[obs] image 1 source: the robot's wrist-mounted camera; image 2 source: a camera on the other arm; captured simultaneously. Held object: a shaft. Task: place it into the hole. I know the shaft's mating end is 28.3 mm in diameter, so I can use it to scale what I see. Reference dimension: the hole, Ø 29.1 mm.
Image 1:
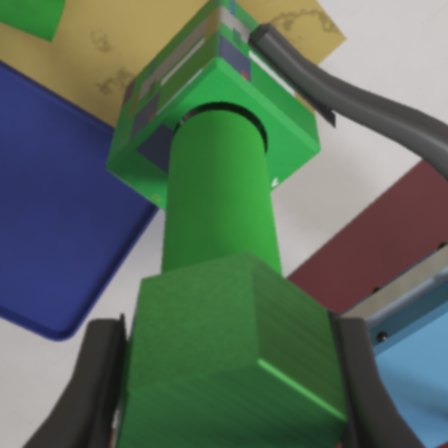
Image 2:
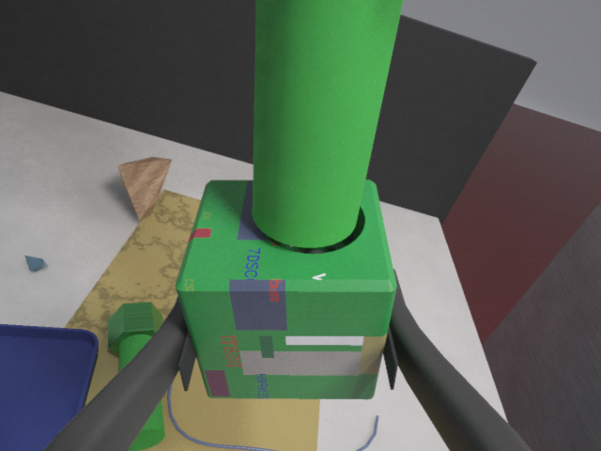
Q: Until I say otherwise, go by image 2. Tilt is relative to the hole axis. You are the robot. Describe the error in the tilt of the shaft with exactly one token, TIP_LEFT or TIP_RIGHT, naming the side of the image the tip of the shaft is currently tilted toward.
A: TIP_LEFT
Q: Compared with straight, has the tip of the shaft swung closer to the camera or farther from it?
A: closer
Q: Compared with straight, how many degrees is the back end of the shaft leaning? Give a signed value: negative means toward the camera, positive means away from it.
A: +2°
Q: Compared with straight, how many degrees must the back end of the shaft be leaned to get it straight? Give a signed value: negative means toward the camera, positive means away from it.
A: -2°
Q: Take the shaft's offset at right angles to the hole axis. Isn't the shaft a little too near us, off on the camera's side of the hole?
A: Yes
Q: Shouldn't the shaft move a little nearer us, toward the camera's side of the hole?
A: No
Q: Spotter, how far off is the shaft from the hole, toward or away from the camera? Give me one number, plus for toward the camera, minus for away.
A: +0.8 mm
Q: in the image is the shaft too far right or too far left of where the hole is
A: too far left
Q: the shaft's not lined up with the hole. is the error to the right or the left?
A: to the left
